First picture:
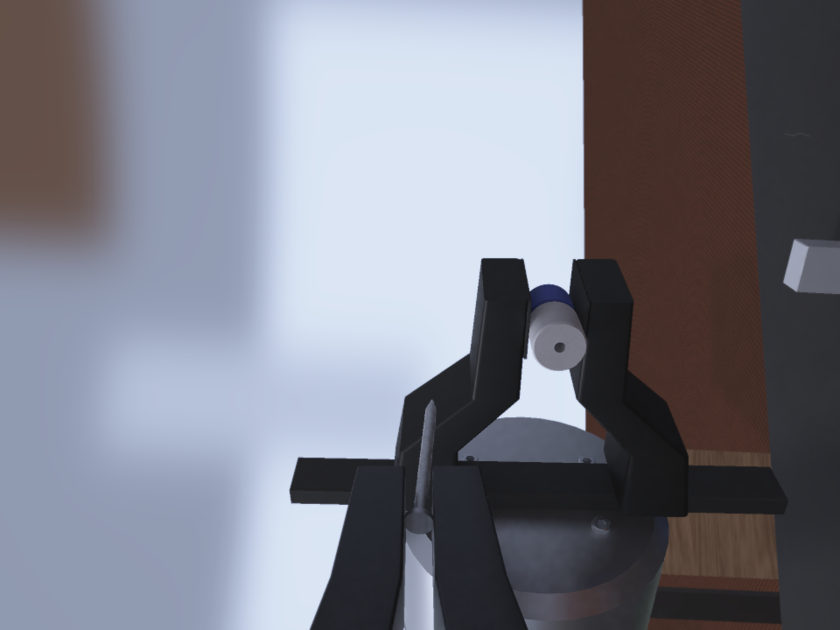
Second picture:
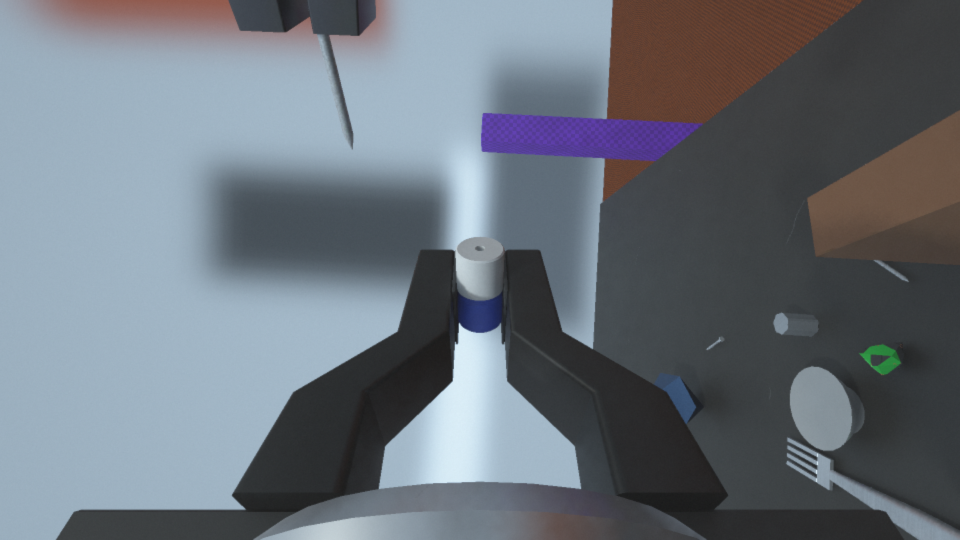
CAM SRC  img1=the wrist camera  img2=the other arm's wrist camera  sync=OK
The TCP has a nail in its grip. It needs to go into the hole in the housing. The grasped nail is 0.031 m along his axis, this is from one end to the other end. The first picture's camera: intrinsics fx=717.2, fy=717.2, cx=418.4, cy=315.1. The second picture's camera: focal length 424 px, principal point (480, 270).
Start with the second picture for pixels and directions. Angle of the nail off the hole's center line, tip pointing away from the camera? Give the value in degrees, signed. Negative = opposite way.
+5

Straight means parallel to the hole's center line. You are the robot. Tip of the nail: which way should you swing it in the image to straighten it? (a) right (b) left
b

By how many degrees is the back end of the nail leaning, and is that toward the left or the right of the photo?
3°, toward the left.

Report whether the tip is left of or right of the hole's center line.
left

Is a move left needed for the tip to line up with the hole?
no

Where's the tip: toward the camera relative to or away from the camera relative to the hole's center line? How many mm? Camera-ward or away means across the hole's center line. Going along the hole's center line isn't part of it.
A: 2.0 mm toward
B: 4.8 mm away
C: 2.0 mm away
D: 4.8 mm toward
B

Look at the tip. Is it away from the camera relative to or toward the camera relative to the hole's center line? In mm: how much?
away, 4.8 mm
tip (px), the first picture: (432, 400)
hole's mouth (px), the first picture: (559, 347)
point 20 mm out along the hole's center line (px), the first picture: (574, 394)
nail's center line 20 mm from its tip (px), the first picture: (424, 474)
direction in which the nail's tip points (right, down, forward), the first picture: [0.08, -0.49, 0.87]
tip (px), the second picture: (352, 149)
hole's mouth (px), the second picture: (480, 248)
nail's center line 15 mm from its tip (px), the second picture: (333, 74)
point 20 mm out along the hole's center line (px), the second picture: (480, 169)
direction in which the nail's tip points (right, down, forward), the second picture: [0.04, 0.76, 0.65]
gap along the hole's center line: 24.2 mm
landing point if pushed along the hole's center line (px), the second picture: (369, 246)
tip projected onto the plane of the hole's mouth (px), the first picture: (434, 342)

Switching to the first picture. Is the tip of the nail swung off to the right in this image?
Yes.

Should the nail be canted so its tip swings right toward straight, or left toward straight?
Left

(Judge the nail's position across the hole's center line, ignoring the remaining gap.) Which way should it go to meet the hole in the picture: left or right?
Right

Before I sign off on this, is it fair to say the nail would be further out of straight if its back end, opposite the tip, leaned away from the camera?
Yes

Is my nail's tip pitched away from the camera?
No.
